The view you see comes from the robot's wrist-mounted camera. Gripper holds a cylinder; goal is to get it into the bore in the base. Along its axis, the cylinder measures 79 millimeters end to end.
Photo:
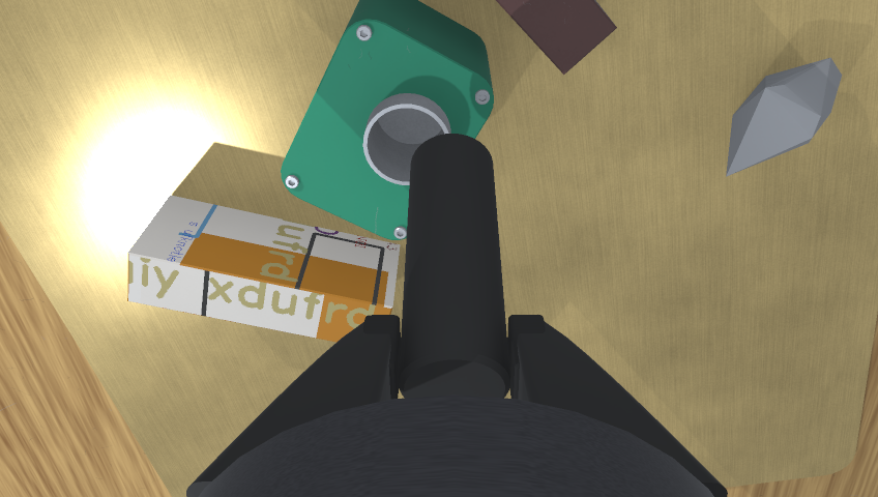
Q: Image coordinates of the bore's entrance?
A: [407, 146]
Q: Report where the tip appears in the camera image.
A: [451, 164]
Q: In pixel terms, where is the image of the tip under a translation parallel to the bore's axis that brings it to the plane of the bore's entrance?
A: [451, 142]
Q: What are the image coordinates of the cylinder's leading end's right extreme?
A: [488, 166]
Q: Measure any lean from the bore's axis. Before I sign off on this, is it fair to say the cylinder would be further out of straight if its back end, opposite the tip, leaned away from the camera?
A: Yes
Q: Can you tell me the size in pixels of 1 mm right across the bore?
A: 3.2
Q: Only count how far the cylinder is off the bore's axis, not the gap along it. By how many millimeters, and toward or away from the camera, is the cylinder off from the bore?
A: 2.2 mm toward the camera.
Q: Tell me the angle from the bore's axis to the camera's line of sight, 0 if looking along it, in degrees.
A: 24°
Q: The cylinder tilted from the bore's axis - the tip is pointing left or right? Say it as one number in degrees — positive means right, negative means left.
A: -1
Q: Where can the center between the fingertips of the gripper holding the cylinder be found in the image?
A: [454, 339]
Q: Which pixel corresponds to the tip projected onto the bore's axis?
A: [404, 168]
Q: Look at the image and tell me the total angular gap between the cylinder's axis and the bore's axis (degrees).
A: 13°
